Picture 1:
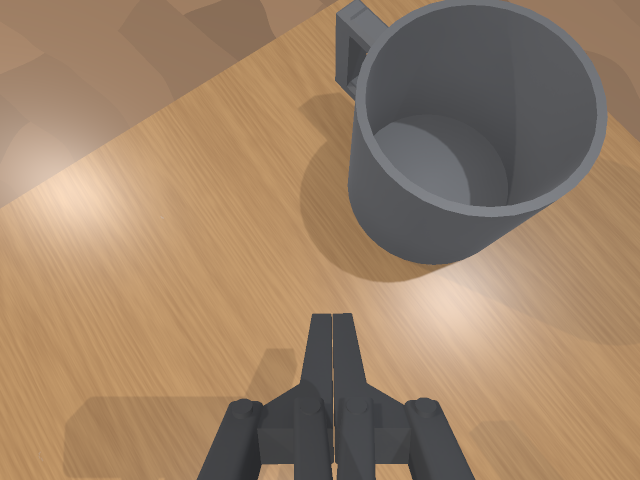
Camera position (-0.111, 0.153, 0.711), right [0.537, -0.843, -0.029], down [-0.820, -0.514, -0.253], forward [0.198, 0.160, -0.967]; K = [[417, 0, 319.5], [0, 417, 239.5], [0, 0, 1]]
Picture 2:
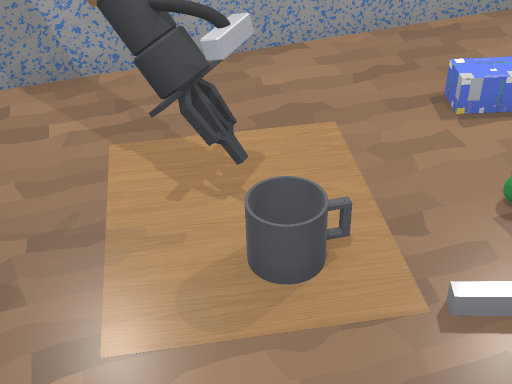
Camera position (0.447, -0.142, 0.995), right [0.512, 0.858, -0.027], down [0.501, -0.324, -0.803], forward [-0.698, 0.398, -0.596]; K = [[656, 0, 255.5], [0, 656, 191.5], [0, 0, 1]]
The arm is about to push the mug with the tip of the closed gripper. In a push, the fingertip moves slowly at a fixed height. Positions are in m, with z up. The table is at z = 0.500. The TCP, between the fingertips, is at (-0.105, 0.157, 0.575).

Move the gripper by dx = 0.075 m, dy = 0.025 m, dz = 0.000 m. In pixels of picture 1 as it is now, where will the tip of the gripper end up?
(382, 113)

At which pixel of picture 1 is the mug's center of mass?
(436, 149)

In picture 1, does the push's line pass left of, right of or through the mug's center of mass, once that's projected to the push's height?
Left of it

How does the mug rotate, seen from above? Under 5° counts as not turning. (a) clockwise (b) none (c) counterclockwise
a
